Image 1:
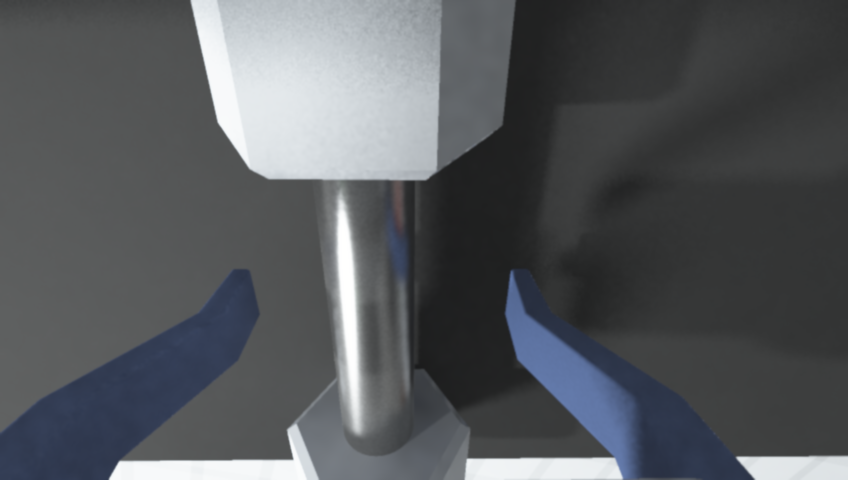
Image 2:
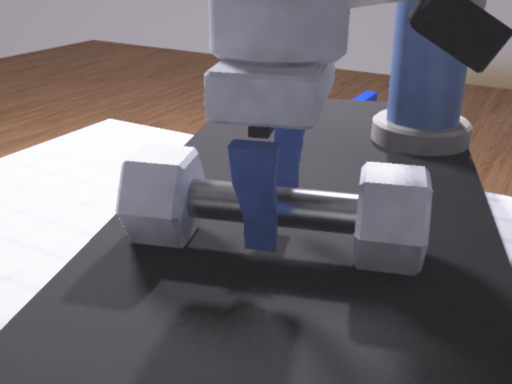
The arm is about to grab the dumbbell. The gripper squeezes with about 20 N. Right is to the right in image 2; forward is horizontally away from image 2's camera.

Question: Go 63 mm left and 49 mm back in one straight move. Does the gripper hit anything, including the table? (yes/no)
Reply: yes
